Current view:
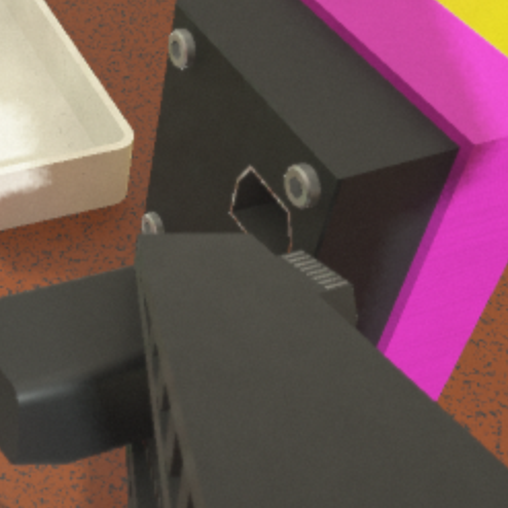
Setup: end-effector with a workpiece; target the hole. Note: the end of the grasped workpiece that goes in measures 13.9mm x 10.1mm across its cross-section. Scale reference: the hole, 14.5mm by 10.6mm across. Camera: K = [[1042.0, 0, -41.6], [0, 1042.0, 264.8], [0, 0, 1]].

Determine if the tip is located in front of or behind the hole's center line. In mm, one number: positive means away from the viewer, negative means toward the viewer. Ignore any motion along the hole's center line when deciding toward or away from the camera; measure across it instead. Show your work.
Tip at [321, 298], hole at [262, 217]
Gap along the axis ≈ 2.1 mm
Pushed straight in, it lands at [334, 294]
Its miss has a component of 46.6 px toward the viewer
Scale that way ≈ 3.72 px/mm
Offset = 46.6 / 3.72 = 12.5 mm
Answer: -12.5
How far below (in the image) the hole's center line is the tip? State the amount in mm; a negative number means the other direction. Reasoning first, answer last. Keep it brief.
Tip at [321, 298], hole at [262, 217]
Gap along the axis ≈ 2.1 mm
Pushed straight in, it lands at [334, 294]
Its miss has a component of 93.6 px toward the bottom of the picture
Scale that way ≈ 7.12 px/mm
Offset = 93.6 / 7.12 = 13.1 mm
Answer: 13.1
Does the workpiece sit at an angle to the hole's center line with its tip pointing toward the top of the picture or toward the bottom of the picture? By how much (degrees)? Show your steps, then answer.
Tip at [321, 298]
30 mm back along its center line: [129, 351]
If it were straight, that would be at [116, 357]
The difference has a component of 4.2 px toward the top of the picture
At about 7.99 px/mm, that's 4.2 / 7.99 = 0.5 mm
Its tail end leans asin(0.5 / 30) = 1° that way, so its tip points toward the bottom of the picture
Answer: 1° down
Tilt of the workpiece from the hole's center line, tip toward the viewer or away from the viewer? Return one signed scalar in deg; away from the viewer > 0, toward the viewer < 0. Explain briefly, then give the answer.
Tip at [321, 298]
30 mm back along its center line: [129, 351]
If it were straight, that would be at [116, 357]
The difference has a component of 11.6 px toward the viewer
At about 2.74 px/mm, that's 11.6 / 2.74 = 4.2 mm
Its tail end leans asin(4.2 / 30) = 8° that way, so its tip points away from the viewer
Answer: 8
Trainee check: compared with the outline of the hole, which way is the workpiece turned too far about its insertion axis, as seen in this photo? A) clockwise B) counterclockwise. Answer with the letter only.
B
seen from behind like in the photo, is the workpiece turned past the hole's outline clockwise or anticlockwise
anticlockwise
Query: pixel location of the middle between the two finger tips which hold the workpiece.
[183, 311]
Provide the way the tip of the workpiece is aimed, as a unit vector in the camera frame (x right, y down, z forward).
[0.91, -0.21, 0.35]
